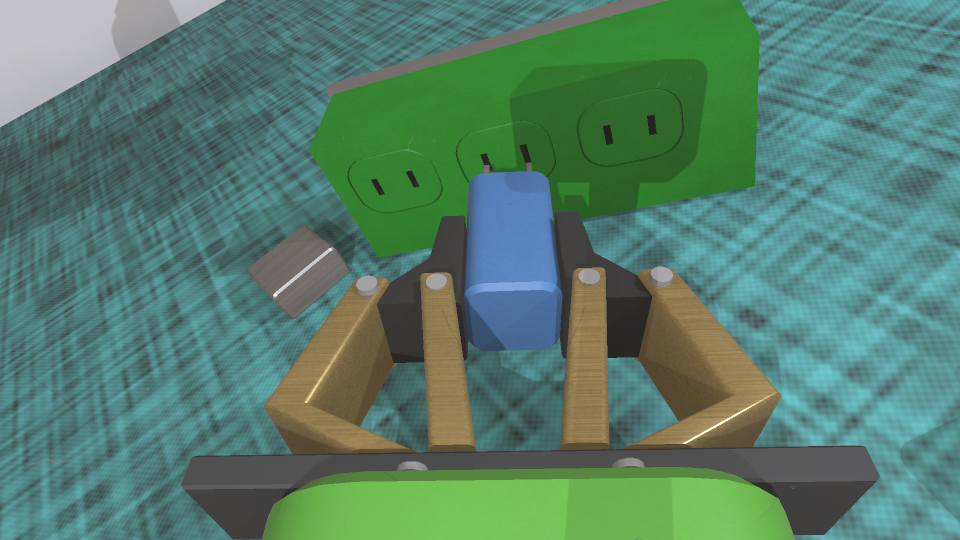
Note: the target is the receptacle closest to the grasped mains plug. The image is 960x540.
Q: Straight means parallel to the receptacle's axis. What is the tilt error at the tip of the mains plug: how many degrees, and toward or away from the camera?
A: 3° away from the camera
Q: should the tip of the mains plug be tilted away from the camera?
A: no
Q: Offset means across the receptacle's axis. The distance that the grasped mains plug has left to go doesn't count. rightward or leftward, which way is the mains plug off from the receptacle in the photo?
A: rightward
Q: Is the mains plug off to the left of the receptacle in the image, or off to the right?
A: It's off to the right.
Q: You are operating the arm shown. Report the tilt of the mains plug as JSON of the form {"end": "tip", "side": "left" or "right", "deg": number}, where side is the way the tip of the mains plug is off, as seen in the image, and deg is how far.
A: {"end": "tip", "side": "left", "deg": 3}
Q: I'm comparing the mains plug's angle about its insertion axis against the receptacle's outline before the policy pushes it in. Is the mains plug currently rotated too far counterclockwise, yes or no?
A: No.
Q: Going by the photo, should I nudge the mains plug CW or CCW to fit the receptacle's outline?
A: Nudge it 15° CCW.
